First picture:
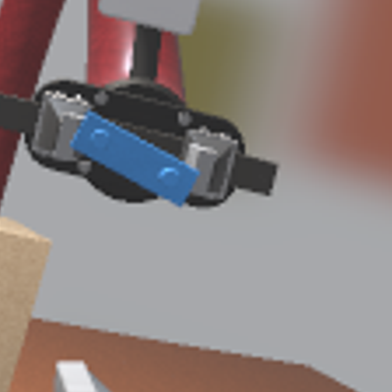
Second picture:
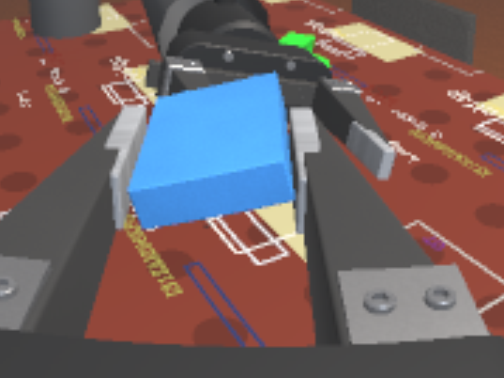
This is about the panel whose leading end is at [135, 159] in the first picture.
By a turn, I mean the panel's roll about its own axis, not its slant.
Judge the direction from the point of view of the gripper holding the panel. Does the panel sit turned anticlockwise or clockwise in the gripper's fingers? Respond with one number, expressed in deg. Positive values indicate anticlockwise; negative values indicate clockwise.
14
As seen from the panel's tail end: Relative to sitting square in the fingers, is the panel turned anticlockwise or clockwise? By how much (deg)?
14° anticlockwise
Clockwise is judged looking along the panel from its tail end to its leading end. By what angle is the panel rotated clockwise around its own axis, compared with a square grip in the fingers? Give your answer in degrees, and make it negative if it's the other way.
-14
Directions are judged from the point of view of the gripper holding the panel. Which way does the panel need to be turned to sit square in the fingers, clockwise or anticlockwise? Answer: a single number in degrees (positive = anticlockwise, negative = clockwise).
-14
